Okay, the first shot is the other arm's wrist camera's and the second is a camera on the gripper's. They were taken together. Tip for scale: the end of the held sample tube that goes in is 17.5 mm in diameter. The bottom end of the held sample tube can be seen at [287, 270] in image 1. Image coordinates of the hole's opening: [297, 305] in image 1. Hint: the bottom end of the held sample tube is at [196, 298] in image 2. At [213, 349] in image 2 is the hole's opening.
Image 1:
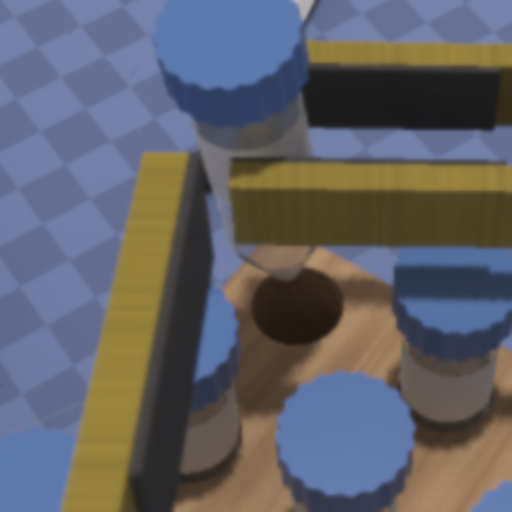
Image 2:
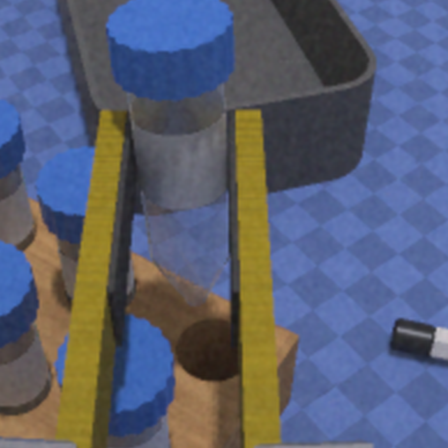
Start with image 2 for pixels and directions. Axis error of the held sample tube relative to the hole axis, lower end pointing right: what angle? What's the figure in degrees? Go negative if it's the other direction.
3

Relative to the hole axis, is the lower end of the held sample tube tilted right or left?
Right

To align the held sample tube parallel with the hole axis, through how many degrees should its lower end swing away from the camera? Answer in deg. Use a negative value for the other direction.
5

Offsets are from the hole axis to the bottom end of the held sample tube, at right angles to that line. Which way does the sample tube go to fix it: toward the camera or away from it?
Toward the camera, 1 mm.

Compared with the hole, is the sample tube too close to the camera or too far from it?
Too far

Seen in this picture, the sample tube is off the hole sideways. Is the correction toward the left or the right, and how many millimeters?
Toward the right, 4 mm

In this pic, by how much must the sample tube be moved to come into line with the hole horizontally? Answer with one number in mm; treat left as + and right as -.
-4 mm
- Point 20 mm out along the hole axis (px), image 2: [213, 299]
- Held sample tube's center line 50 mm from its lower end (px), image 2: [178, 114]
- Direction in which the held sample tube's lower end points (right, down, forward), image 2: [0.05, 0.80, 0.60]
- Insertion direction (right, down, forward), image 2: [0.00, 0.75, 0.67]
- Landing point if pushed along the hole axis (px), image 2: [197, 345]
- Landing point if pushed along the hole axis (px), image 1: [290, 322]
